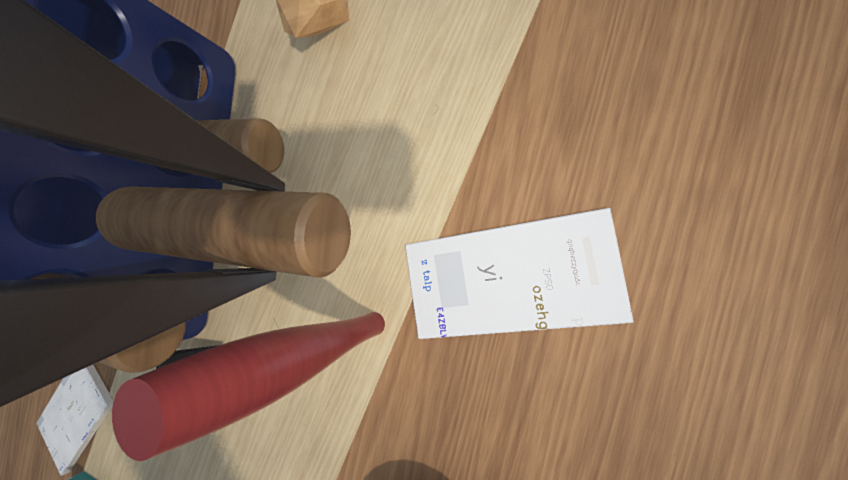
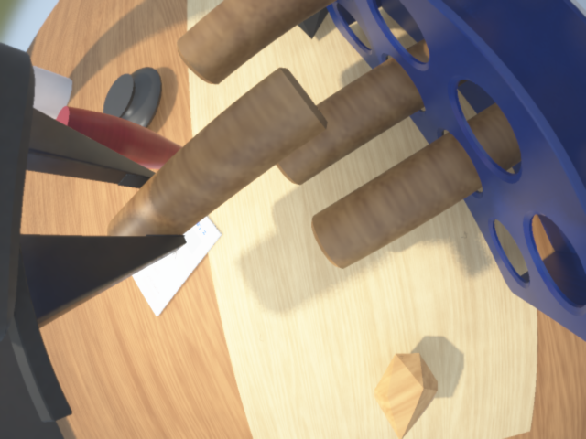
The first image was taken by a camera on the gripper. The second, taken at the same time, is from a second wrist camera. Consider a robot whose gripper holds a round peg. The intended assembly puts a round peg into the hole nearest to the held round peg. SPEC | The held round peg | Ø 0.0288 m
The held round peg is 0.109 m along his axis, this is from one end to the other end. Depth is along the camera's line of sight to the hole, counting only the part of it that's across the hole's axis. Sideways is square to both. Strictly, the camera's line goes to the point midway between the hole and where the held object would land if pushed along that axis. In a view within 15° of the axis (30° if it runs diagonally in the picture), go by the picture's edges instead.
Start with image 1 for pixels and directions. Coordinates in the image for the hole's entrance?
(66, 211)
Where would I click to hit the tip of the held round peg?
(133, 218)
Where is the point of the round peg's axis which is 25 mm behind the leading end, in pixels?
(169, 221)
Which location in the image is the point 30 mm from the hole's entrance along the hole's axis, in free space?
(103, 216)
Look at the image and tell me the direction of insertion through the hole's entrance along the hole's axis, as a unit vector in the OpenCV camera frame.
[-0.93, -0.10, 0.34]
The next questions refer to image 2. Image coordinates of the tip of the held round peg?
(307, 94)
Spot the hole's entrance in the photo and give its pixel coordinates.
(396, 27)
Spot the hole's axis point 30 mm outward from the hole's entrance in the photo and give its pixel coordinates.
(326, 69)
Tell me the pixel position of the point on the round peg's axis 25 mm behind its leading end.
(254, 134)
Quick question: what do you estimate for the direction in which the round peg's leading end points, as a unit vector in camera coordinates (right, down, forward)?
[0.80, -0.52, -0.29]
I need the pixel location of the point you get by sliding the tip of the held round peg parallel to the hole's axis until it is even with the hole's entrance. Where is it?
(398, 37)
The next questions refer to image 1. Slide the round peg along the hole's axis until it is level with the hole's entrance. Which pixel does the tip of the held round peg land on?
(82, 211)
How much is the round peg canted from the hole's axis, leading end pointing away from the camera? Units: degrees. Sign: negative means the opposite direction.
1
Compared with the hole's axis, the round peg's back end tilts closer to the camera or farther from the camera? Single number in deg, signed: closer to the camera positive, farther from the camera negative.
1
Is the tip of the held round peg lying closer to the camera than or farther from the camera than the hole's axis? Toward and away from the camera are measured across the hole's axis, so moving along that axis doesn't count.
farther
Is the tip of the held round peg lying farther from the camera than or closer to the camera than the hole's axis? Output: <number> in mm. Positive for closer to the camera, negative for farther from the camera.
-5.9
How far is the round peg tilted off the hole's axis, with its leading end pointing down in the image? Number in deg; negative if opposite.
1
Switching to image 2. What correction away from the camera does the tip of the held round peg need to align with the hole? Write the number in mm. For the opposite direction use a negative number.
-4.7
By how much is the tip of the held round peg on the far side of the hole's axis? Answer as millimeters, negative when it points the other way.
4.7
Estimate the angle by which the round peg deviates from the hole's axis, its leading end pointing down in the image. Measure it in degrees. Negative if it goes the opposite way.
-1
